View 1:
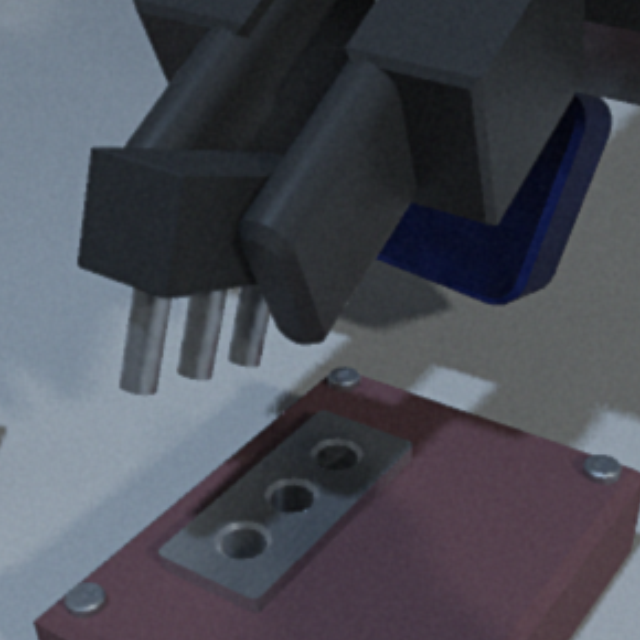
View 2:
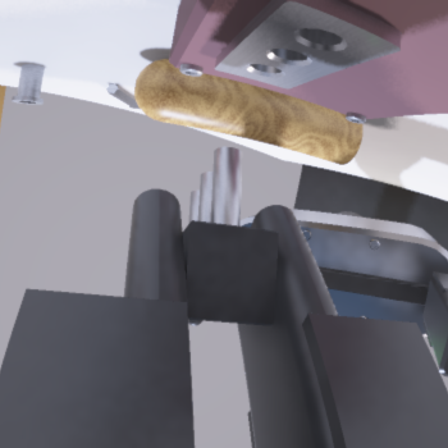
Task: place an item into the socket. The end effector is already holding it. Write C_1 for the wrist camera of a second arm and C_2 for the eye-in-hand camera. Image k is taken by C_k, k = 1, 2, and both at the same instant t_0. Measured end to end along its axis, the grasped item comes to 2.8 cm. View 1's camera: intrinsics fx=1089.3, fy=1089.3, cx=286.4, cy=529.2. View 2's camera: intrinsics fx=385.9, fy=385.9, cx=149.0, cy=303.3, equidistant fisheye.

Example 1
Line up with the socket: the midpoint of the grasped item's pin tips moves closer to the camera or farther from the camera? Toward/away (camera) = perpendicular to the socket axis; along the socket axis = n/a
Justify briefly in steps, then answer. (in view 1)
View 1: leading end at (194, 374), socket at (291, 495)
View 2: leading end at (212, 176), socket at (288, 57)
Let g be the gap along the axis, d the offset away from view 1's camera, and s the offset to the right in view 1
s ≈ -12.2 mm
In view 1 it looks 16.8 mm out along the axis: 0.78 g + 0.63 d + 0.03 s = 16.8
In view 2 it looks 25.0 mm out along the axis: 0.94 g - 0.32 d - 0.11 s = 25.0
Solving: g = 24.2 mm, d = -2.8 mm
Final answer: Farther
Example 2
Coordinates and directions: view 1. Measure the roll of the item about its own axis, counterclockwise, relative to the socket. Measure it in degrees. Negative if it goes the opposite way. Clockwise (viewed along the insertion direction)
3
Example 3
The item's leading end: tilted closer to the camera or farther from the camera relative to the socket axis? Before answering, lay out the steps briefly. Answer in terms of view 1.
If it were straight, the item would be seen about 58° from end-on
It's seen about 73° from end-on
Its back end leans 73 - 58 = 15° farther from the camera, so its leading end points closer to the camera
Final answer: Closer
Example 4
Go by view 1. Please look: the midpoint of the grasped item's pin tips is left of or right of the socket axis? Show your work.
Leading end at (194, 374), socket at (291, 495)
Gap along the axis ≈ 24.2 mm
Pushed straight in, it lands at (211, 513)
Its miss has a component of 82.1 px left
Scale that way ≈ 6.73 px/mm
Offset = 82.1 / 6.73 = 12.2 mm
Final answer: Left
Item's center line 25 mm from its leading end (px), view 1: (227, 182)
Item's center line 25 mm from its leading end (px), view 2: (204, 305)
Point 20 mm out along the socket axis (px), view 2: (271, 163)
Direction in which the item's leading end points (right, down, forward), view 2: [0.08, -1.00, 0.01]
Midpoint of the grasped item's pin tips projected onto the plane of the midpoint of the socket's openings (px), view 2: (232, 58)
